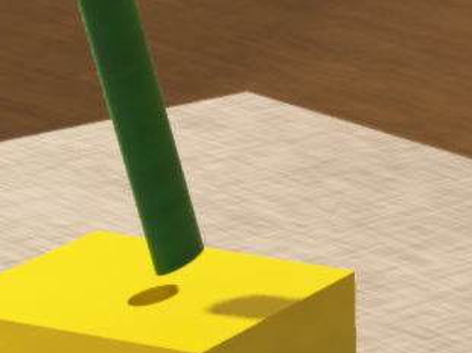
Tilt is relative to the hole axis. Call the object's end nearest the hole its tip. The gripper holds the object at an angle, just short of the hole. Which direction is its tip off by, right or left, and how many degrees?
Right, 13 degrees
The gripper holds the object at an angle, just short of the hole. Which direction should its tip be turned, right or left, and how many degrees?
Left, 13 degrees
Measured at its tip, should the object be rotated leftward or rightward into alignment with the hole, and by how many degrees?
Leftward, 13°
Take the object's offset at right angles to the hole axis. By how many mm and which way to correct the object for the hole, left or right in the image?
5.1 mm left
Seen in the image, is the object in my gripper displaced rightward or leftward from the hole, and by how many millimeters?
Rightward, 5.1 mm
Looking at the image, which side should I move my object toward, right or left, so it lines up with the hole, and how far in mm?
Left, 5.1 mm
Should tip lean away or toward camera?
toward
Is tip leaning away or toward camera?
away
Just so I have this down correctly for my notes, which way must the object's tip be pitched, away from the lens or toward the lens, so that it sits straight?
Toward
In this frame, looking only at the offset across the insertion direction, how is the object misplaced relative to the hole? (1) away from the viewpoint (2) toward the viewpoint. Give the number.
2
